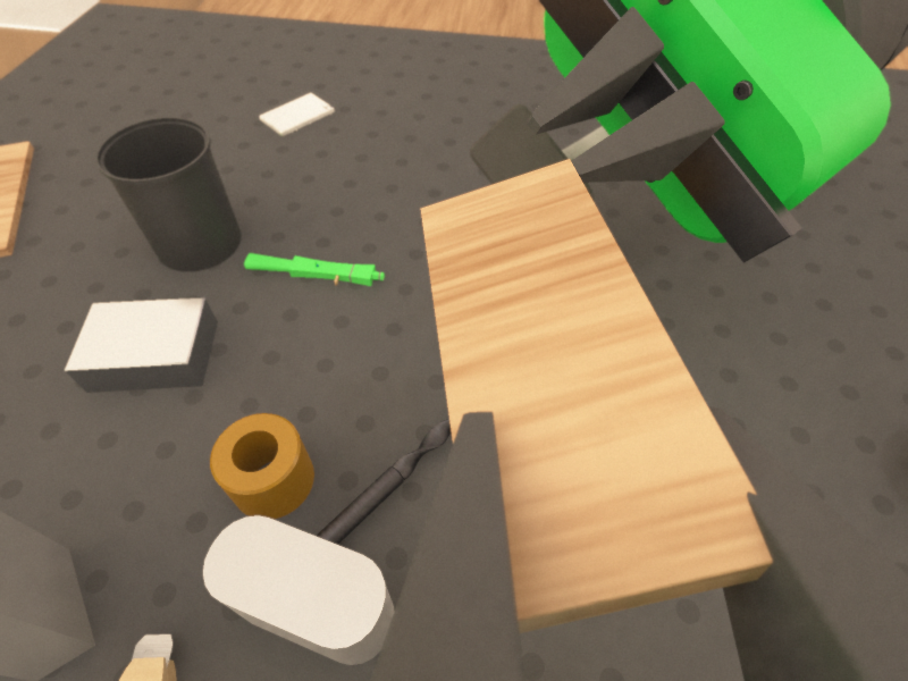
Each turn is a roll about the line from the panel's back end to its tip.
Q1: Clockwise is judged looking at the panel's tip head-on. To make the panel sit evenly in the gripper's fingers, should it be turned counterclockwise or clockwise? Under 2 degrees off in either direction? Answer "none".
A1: Counterclockwise
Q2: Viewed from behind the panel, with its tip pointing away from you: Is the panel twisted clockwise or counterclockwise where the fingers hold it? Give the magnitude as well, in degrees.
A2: 16.1 degrees counterclockwise
